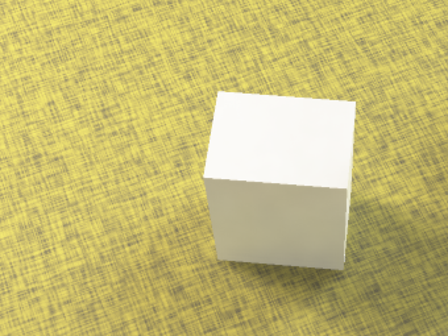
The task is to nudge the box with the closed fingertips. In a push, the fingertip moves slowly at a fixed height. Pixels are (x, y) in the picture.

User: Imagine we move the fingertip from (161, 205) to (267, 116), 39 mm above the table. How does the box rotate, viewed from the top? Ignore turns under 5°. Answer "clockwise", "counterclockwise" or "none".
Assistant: clockwise
